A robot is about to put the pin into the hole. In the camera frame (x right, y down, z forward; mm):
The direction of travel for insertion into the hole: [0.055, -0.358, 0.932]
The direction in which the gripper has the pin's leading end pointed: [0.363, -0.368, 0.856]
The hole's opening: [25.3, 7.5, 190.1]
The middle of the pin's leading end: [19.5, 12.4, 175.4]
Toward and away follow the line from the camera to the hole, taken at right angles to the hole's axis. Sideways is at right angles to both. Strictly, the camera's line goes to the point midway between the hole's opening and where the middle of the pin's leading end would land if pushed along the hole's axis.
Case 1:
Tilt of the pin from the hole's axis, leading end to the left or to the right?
right

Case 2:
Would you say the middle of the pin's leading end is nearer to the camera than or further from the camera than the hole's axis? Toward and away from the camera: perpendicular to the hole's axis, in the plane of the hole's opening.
nearer

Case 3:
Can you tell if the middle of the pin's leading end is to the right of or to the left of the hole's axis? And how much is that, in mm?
5 mm left
